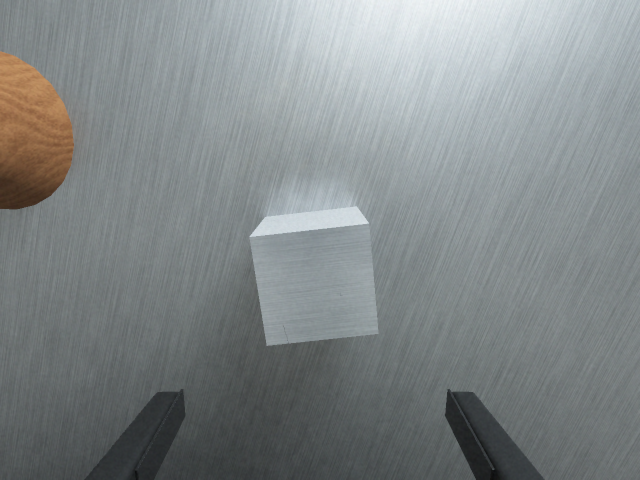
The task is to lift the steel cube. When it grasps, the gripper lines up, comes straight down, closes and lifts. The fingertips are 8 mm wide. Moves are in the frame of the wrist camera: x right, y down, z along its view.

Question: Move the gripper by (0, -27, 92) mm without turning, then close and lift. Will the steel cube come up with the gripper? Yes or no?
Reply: Yes

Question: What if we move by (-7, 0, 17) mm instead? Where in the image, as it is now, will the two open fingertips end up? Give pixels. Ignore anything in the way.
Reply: (180, 379) and (404, 379)

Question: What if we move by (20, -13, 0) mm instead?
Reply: (258, 354) and (519, 355)
